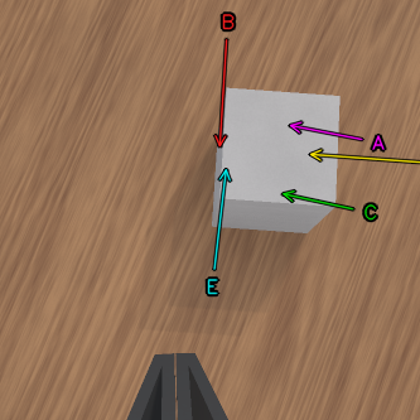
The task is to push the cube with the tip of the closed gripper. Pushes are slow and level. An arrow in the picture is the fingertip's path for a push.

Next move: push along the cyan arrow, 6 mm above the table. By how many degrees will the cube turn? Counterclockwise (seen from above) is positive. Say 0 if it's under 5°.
-39
